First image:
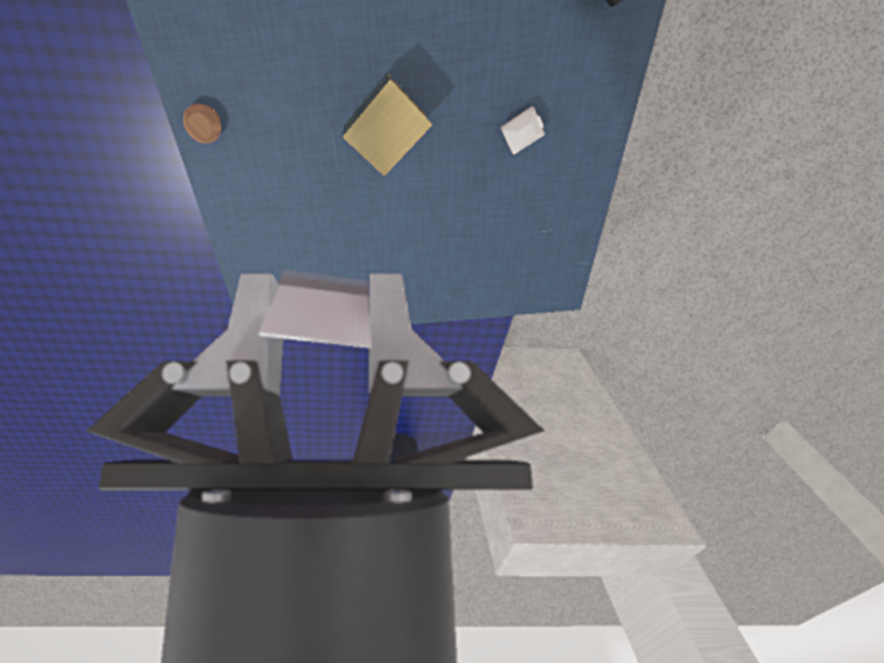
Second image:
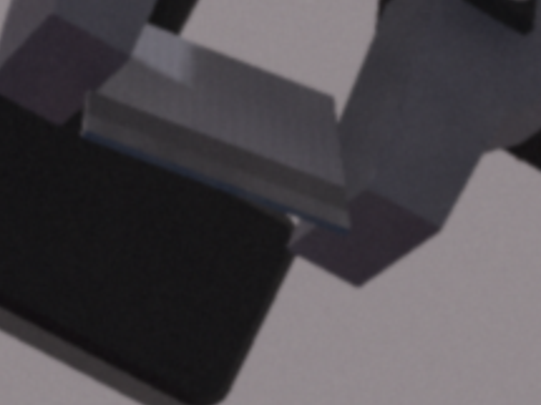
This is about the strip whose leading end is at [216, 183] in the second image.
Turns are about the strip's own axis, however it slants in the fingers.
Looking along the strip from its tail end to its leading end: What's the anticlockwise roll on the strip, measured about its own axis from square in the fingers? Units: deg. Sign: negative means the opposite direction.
-9
